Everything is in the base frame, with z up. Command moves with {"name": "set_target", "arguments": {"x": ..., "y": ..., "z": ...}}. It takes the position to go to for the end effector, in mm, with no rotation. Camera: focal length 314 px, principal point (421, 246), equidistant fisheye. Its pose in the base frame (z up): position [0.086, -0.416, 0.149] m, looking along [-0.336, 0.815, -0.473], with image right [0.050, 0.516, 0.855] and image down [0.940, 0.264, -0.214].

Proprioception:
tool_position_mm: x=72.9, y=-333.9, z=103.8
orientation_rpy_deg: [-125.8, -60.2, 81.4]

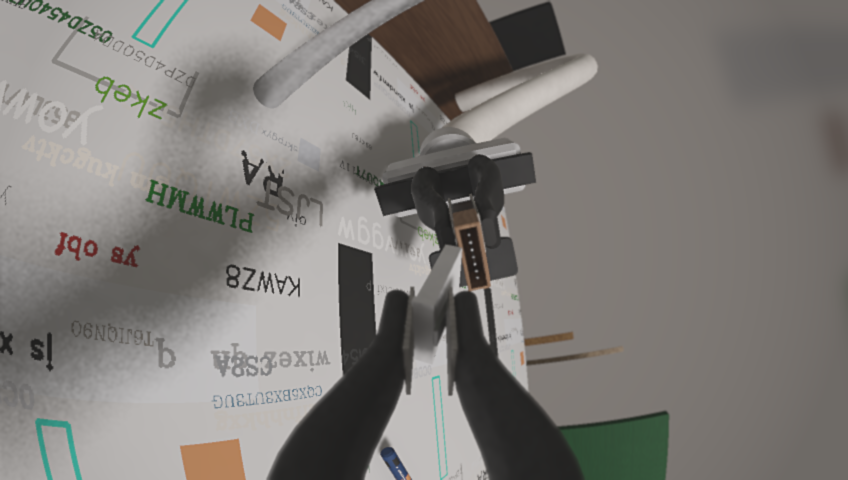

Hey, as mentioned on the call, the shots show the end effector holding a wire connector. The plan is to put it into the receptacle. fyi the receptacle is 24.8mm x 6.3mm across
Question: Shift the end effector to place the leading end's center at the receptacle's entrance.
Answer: {"name": "set_target", "arguments": {"x": 68.1, "y": -330.8, "z": 111.2}}

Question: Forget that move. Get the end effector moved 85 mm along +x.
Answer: {"name": "set_target", "arguments": {"x": 157.9, "y": -333.9, "z": 103.8}}

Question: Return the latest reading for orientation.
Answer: [-125.8, -60.2, 81.4]
